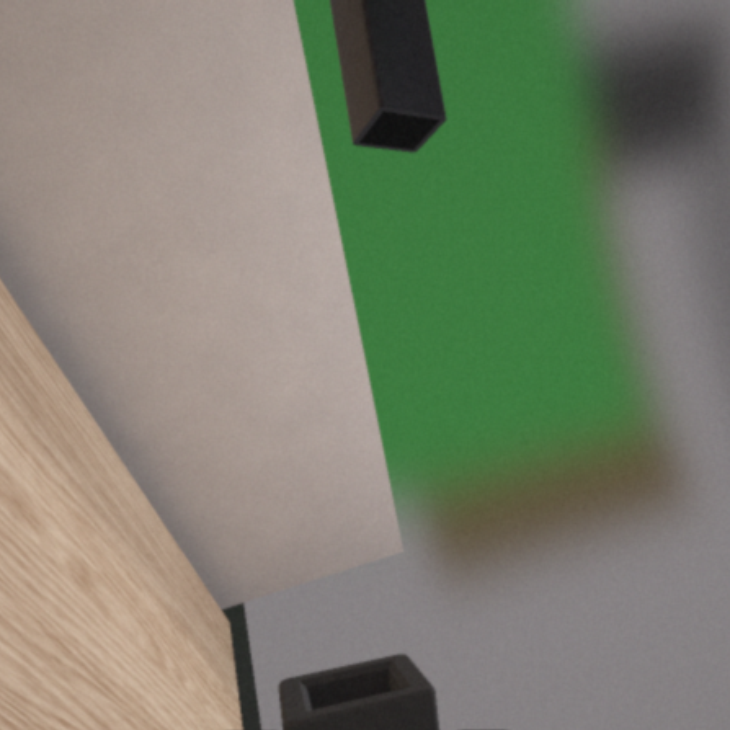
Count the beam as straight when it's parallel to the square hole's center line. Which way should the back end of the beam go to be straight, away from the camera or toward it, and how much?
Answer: Toward the camera, 5 degrees.

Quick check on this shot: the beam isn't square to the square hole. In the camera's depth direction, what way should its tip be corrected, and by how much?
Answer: Away from the camera, 5°

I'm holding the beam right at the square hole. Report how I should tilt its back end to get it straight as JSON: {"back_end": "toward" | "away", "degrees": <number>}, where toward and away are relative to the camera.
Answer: {"back_end": "toward", "degrees": 5}

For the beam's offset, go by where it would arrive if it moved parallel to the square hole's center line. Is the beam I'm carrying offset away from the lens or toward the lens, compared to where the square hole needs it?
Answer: It's offset away from the lens.

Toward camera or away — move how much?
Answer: 3 mm toward the camera.

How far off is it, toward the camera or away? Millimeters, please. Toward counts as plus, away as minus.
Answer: -3 mm

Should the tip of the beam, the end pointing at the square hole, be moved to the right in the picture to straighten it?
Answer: No

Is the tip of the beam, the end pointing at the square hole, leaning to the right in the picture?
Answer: Yes

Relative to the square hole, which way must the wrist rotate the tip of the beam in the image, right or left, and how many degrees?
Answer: Left, 3 degrees

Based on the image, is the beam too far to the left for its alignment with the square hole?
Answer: No

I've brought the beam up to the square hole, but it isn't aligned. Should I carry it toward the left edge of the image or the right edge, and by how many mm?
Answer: The left edge, 13 mm
